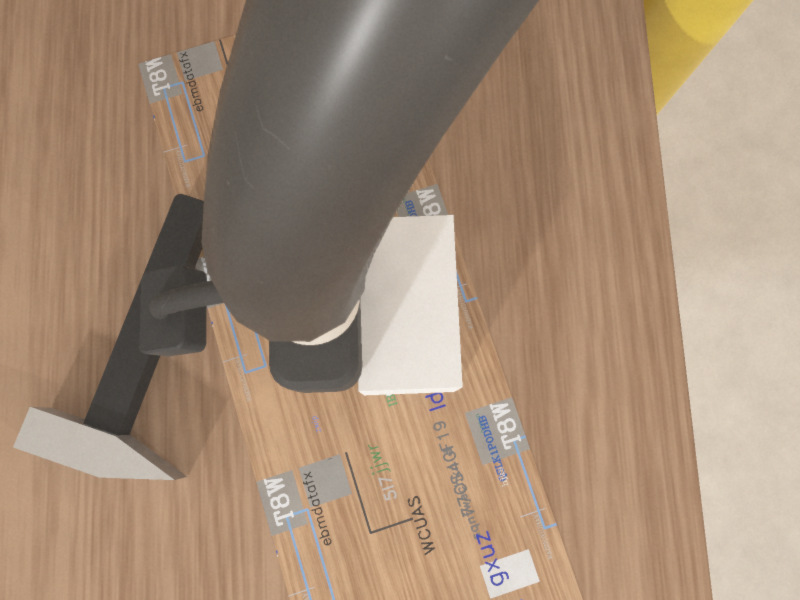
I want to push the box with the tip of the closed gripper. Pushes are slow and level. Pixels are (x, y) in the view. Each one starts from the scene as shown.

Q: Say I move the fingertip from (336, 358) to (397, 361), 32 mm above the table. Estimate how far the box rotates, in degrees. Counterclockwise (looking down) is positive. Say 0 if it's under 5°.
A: 22

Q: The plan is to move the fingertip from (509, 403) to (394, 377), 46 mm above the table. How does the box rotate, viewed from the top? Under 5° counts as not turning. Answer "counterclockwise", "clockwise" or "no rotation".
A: clockwise

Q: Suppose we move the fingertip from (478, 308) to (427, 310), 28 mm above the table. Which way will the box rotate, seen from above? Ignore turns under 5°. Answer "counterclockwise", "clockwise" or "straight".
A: straight

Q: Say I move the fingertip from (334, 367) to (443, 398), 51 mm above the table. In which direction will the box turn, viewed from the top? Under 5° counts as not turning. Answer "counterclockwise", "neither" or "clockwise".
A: counterclockwise
